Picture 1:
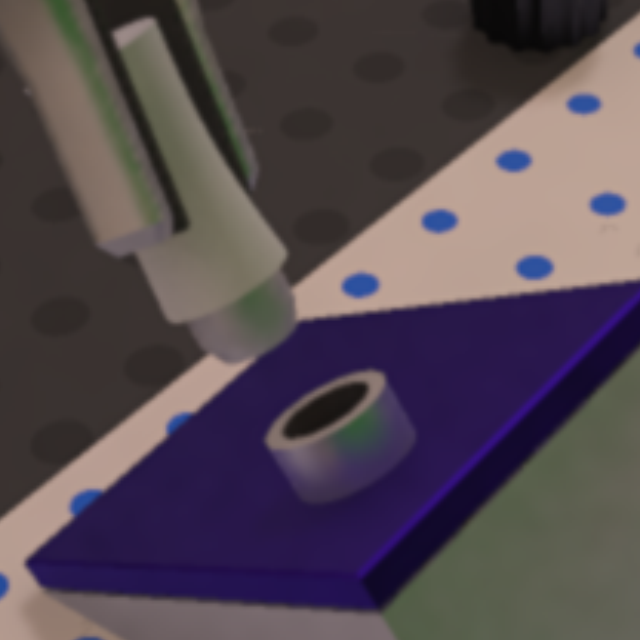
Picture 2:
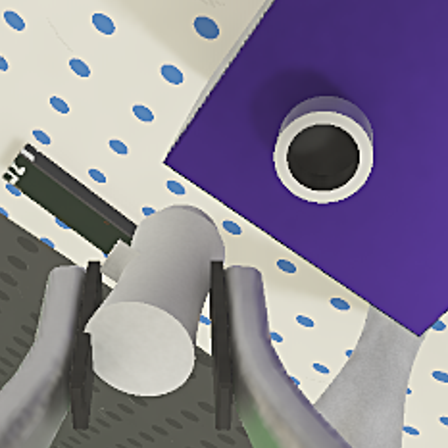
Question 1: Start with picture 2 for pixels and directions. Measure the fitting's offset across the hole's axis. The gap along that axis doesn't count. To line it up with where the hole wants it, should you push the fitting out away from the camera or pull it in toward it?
Pull in

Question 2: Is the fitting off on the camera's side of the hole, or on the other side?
the other side

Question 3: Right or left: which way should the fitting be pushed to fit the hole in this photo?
It should be pushed to the right.

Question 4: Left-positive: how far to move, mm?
-19 mm

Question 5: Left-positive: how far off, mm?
19 mm
